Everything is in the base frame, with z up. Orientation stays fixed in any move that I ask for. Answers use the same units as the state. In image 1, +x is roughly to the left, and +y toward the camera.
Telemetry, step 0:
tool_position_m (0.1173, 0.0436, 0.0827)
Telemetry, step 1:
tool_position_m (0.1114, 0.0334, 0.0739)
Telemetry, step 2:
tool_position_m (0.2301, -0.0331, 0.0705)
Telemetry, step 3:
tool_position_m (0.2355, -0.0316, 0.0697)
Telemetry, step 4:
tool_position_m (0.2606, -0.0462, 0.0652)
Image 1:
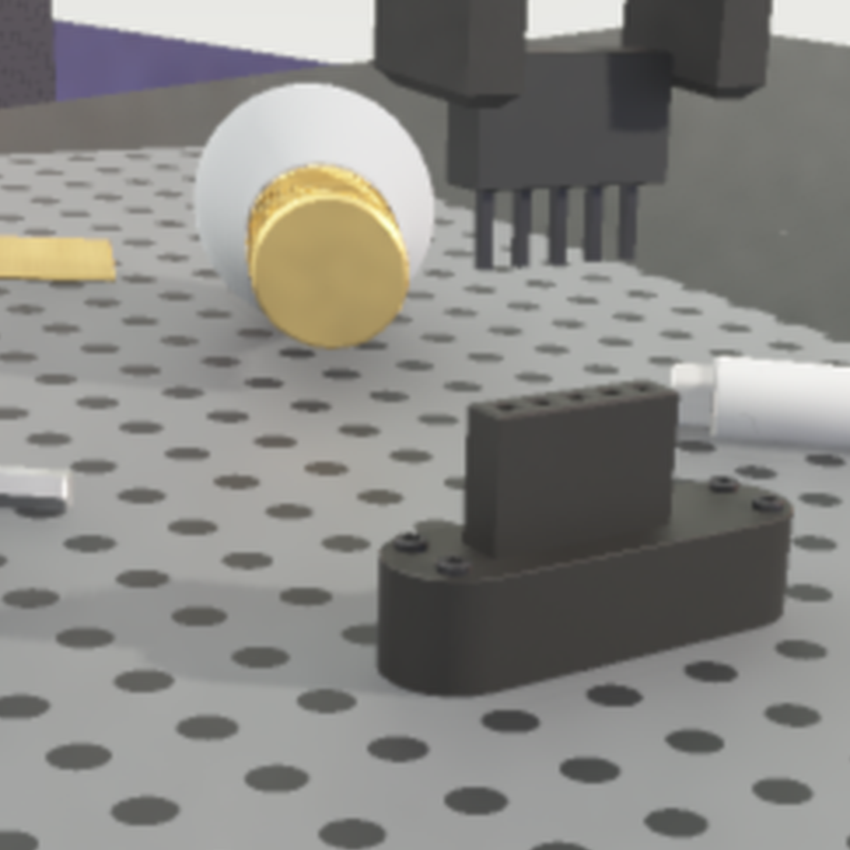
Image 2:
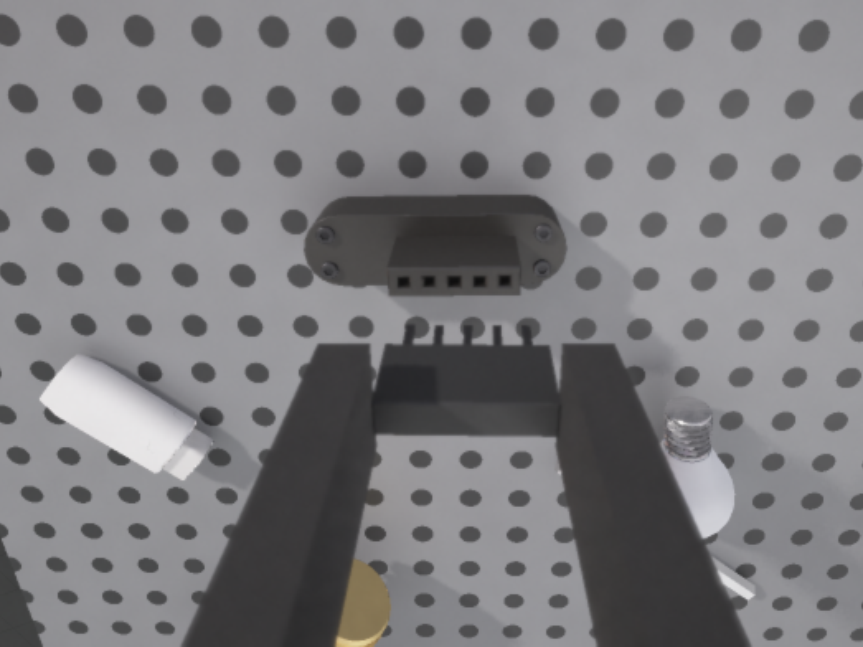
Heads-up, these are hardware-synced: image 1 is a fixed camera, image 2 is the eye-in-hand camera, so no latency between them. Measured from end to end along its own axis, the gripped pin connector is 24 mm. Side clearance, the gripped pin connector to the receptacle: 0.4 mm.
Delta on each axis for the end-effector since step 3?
(0.0251, -0.0146, -0.0045)

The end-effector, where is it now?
(0.2606, -0.0462, 0.0652)
